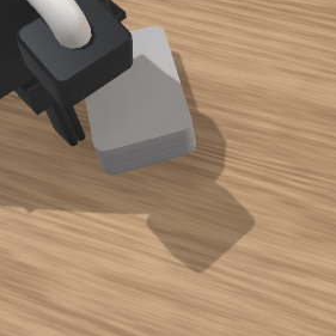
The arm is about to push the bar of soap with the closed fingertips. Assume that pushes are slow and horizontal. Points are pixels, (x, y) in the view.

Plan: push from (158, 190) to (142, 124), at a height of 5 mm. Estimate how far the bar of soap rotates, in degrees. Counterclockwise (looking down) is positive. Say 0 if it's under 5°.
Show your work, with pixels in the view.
In the view, it goes mostly up.
The center of mass is at (135, 96). Projected to the push's height, it's at (137, 104).
The push's line passes through the center of mass.
Pushing up, through the center of mass, slides it with almost no turn.
Answer: 0
